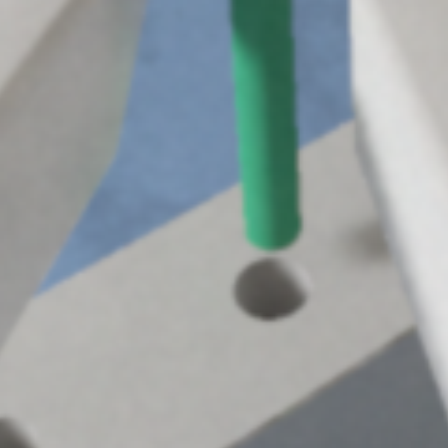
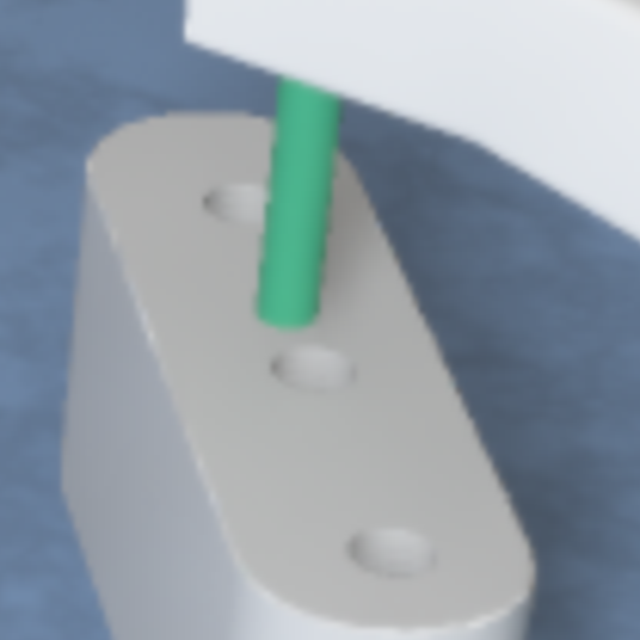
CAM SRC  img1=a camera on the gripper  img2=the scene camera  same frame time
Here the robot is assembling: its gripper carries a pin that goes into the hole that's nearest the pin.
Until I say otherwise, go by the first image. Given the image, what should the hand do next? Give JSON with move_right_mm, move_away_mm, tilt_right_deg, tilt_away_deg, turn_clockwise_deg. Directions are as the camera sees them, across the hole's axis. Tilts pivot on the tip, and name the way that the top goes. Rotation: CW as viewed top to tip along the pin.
{"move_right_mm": -0.4, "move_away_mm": -2.9, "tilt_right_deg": 0, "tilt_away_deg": 0, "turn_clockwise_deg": 0}
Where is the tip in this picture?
[273, 228]
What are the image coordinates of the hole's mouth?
[272, 288]
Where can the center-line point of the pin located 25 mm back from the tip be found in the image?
[261, 17]
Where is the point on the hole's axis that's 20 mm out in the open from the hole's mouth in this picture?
[261, 127]
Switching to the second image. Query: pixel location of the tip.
[286, 313]
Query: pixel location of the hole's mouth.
[314, 369]
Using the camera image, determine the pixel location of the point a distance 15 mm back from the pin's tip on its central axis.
[304, 149]
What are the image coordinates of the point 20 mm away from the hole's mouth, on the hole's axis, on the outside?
[339, 152]
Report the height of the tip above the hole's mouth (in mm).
4 mm
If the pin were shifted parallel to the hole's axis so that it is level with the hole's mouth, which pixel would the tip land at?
[281, 358]
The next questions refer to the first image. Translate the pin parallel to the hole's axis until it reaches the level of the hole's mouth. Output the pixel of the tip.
[275, 261]
